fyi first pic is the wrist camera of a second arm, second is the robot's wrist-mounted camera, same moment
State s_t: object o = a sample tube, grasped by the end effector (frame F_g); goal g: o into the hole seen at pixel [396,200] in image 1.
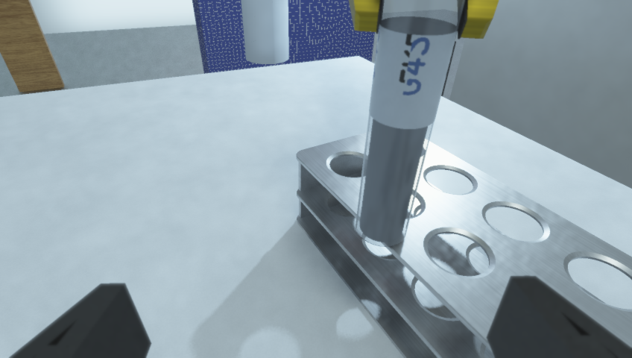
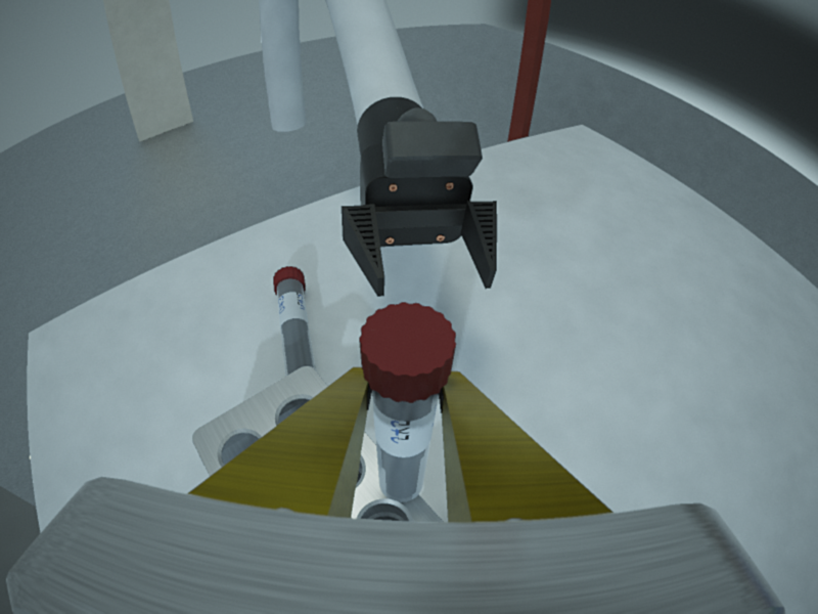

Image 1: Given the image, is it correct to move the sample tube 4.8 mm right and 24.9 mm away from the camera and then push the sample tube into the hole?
No. Tilt the sample tube's back end 3° away from the camera, pivoting on its tip. Then make that move, and push it straight in.
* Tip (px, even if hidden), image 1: (380, 228)
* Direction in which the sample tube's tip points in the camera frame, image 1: [-0.01, 0.79, 0.61]
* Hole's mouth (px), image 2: (384, 526)
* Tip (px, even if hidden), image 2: (401, 482)
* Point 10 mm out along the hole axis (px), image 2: (383, 521)
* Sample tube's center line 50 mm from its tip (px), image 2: (403, 440)
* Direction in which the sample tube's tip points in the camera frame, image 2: [-0.02, 0.70, 0.71]
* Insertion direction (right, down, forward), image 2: [-0.02, 0.67, 0.74]
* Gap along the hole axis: 0.6 mm
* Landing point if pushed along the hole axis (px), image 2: (401, 482)
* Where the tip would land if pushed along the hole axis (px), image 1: (380, 230)

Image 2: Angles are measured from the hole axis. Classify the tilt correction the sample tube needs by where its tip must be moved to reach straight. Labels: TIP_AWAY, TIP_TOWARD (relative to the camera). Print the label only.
TIP_AWAY
